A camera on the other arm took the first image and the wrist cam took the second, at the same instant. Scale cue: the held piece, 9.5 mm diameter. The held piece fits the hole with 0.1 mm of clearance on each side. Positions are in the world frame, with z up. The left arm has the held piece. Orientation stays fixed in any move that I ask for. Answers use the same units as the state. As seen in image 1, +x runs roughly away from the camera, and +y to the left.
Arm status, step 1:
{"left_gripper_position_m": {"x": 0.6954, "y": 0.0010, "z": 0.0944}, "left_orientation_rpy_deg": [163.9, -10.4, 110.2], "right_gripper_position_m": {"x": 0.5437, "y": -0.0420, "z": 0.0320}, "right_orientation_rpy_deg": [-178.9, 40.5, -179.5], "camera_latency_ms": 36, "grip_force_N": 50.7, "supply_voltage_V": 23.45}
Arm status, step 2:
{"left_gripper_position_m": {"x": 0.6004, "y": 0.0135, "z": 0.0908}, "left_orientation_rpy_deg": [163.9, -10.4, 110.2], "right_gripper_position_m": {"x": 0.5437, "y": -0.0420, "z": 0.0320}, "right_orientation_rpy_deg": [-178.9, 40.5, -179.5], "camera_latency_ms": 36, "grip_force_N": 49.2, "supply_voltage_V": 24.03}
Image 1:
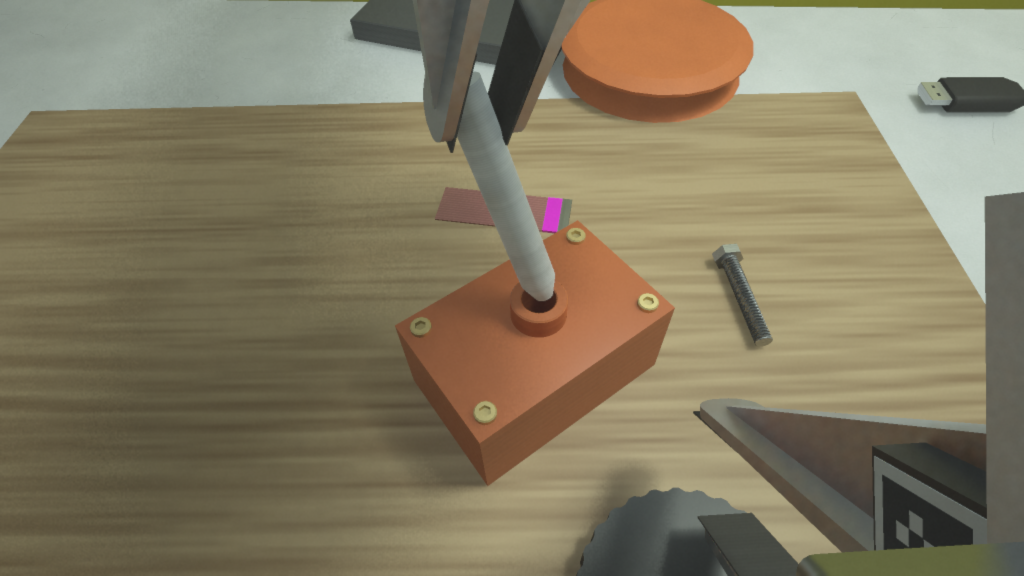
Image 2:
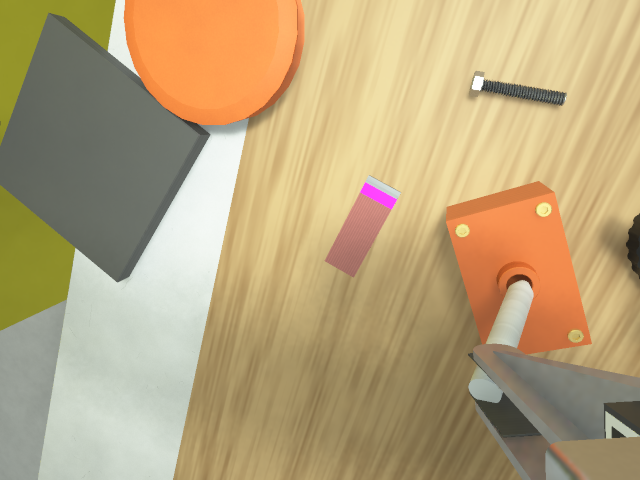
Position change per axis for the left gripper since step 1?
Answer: {"x": -0.0950, "y": 0.0125, "z": -0.0036}
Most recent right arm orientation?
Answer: [-178.9, 40.5, -179.5]
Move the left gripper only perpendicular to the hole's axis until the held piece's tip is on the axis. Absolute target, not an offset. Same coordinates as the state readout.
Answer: {"x": 0.6010, "y": 0.0148, "z": 0.0908}
